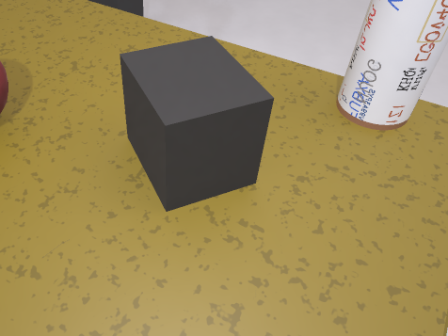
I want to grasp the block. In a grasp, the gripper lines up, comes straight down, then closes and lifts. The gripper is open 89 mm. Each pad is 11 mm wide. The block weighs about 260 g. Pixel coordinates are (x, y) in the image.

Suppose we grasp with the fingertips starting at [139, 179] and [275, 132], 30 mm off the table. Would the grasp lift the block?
Yes
